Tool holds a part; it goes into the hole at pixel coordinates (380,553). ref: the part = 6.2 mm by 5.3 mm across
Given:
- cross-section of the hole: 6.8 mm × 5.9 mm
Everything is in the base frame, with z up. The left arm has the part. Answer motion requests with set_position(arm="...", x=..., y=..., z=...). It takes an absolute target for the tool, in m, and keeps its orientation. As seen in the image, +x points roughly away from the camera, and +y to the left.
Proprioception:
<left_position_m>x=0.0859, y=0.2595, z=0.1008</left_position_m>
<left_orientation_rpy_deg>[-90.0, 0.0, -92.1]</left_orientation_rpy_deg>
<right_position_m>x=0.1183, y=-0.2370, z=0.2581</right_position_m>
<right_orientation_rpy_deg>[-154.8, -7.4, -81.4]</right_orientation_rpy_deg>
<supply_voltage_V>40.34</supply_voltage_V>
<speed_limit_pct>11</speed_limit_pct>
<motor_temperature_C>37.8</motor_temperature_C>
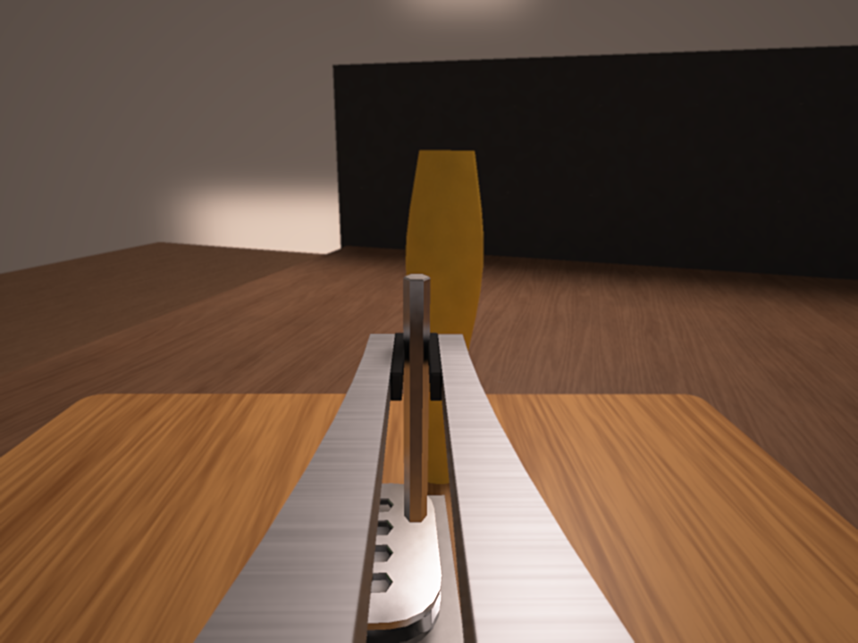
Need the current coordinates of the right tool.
x=0.1183, y=-0.2370, z=0.2581
